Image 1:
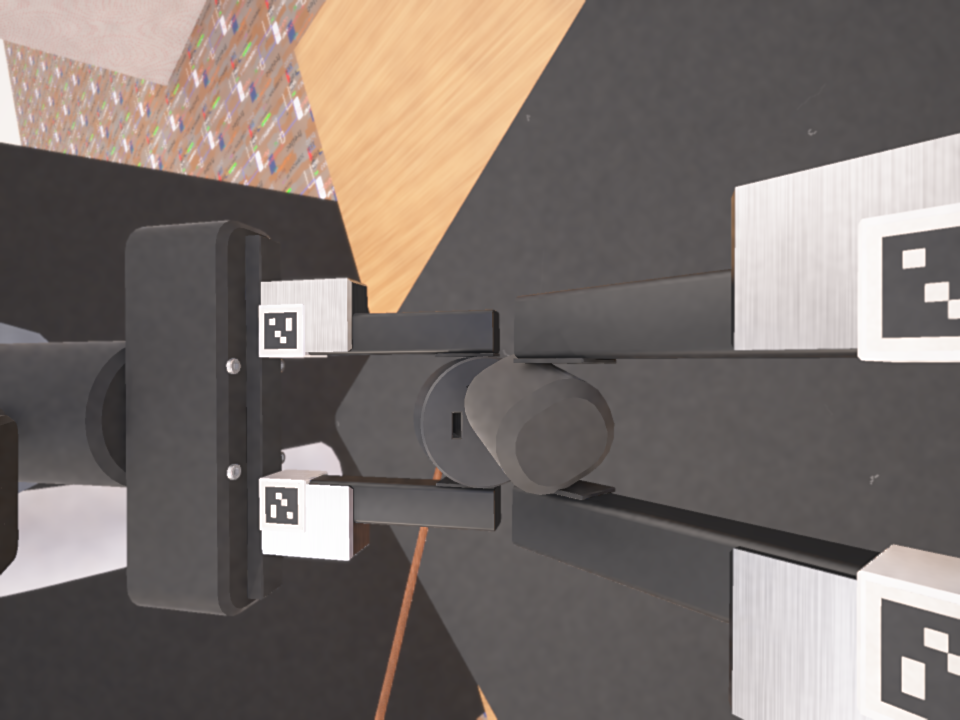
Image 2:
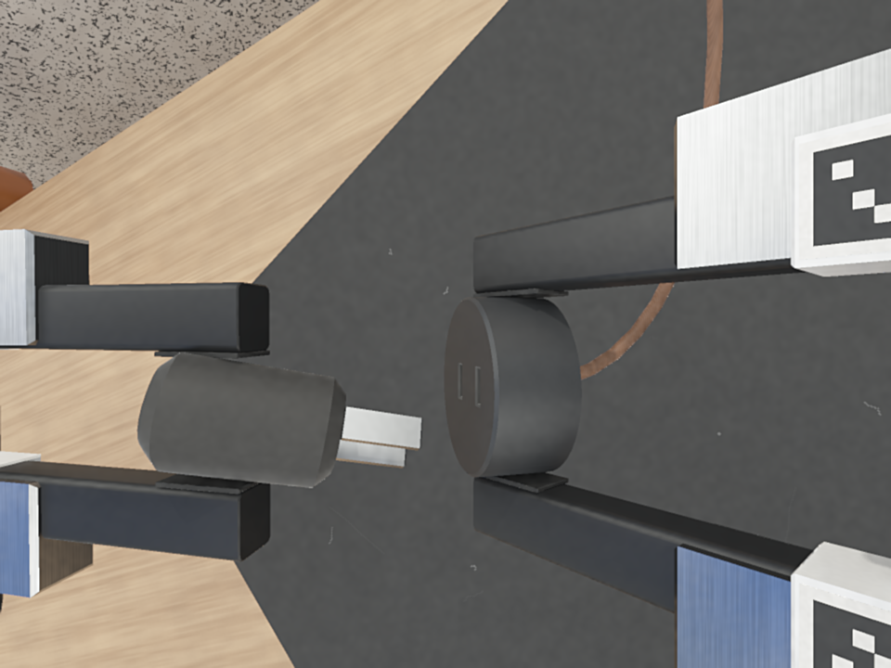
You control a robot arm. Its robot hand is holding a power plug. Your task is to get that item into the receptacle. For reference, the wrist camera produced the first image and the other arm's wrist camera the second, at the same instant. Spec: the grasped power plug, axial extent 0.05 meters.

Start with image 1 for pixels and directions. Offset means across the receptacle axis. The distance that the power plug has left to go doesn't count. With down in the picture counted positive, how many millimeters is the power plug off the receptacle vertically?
-12.7 mm

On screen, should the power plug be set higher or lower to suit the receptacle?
lower

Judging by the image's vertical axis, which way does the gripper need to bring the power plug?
Down

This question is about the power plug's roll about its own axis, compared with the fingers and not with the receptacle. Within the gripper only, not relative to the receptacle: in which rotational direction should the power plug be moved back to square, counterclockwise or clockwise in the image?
Clockwise

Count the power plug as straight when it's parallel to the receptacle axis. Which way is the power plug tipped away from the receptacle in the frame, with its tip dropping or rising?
rising

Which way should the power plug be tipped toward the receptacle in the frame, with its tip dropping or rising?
dropping

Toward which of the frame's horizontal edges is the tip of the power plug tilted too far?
Toward the top edge

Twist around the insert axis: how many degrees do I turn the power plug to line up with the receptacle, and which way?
30.2°, clockwise

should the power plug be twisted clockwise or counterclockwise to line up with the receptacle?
clockwise

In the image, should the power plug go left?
Yes

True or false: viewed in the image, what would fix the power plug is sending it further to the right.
False
